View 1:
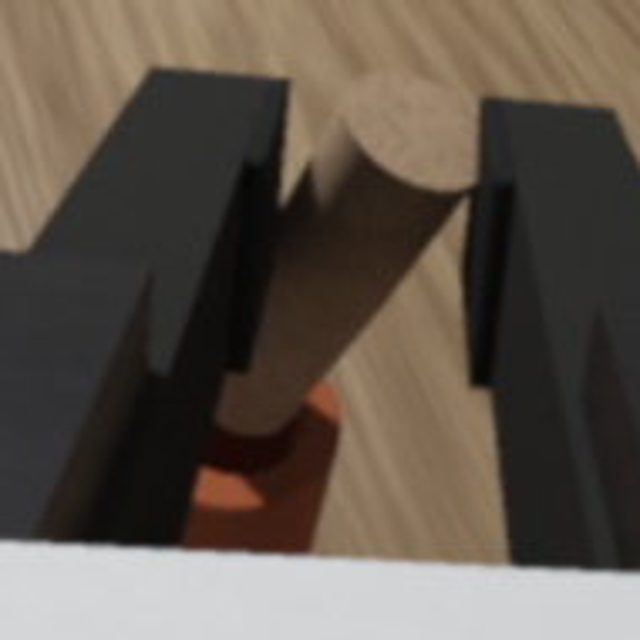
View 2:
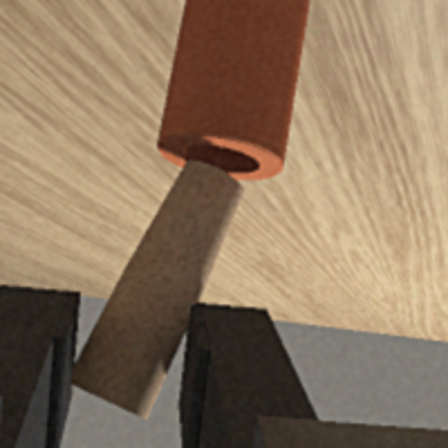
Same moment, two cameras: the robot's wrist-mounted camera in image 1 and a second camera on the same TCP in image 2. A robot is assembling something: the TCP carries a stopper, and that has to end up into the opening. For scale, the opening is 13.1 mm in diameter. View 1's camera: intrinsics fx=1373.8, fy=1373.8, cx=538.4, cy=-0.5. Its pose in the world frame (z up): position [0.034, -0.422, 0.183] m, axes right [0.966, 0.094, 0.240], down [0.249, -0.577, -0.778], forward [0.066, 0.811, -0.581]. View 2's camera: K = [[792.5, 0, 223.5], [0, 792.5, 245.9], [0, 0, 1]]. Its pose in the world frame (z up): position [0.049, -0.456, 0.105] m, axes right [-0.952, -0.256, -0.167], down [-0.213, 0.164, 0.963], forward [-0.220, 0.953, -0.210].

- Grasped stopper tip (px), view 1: (246, 388)
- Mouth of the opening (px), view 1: (239, 417)
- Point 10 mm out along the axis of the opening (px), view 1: (251, 353)
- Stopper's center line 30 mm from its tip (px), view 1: (375, 192)
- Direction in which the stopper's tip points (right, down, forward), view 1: [-0.49, 0.71, 0.51]
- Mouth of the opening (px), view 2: (219, 159)
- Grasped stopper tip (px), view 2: (214, 177)
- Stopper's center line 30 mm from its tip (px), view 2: (131, 349)
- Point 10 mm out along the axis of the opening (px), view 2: (208, 220)
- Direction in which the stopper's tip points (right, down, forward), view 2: [0.42, -0.88, 0.21]
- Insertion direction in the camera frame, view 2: [0.17, -0.96, 0.21]
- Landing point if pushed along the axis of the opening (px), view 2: (217, 162)
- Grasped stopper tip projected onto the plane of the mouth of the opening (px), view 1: (243, 403)
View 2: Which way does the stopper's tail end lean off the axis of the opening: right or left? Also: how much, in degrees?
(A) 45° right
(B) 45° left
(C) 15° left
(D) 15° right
C
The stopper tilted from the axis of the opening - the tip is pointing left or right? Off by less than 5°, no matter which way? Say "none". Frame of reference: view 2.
Right
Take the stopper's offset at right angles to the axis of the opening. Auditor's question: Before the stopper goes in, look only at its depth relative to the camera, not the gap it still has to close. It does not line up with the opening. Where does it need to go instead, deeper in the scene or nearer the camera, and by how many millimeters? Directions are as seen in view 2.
Nearer the camera, 1.6 mm
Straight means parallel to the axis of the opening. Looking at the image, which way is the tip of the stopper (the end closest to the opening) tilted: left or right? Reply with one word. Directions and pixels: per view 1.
left
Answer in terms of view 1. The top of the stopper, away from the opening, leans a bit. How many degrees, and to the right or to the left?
15° to the right
